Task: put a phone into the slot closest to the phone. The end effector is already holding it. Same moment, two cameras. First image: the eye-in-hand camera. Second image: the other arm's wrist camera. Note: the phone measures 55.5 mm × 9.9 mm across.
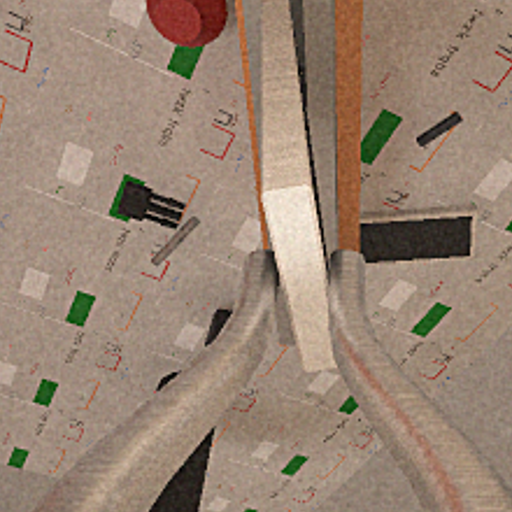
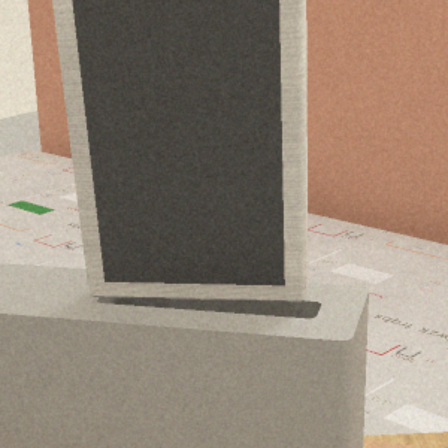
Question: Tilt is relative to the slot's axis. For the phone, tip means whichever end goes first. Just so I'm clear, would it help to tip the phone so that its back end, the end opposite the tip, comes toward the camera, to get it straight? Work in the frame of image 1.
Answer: No

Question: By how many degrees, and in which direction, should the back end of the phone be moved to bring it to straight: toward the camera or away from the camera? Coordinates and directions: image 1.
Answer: 2.1°, away from the camera

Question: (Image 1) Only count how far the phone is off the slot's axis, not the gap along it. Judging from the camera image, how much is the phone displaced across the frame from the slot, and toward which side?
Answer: 1.5 mm toward the left

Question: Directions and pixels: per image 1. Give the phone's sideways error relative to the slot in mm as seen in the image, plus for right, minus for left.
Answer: -1.5 mm

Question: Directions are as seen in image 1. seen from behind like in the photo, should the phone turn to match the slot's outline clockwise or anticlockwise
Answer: clockwise

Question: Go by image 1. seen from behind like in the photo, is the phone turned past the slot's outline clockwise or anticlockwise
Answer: anticlockwise

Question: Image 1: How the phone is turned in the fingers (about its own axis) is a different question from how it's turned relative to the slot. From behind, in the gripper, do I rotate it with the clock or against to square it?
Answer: with

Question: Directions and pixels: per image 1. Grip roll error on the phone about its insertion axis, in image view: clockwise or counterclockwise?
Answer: counterclockwise

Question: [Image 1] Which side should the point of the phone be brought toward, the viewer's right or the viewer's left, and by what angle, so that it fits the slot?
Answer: The viewer's right, 6.8°

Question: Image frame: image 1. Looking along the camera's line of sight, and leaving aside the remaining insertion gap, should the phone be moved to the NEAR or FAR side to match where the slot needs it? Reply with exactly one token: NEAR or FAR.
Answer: NEAR

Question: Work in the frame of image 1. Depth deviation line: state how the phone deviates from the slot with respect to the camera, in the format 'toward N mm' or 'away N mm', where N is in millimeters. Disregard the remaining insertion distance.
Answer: away 3.6 mm
